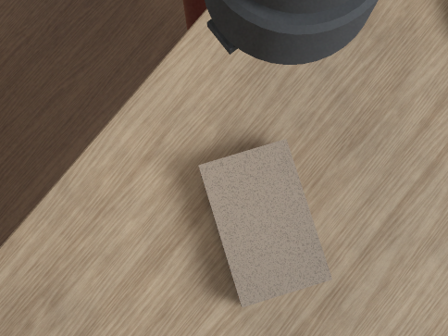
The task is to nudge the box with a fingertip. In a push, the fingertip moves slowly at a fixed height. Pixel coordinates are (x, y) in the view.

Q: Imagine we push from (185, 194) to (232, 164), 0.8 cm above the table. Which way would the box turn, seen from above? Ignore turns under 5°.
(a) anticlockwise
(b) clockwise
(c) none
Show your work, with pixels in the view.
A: In the view, it goes mostly right.
The center of mass is at (263, 223).
The push's line passes above the center of mass.
Pushing right, above the center of mass, turns it clockwise.
Answer: b
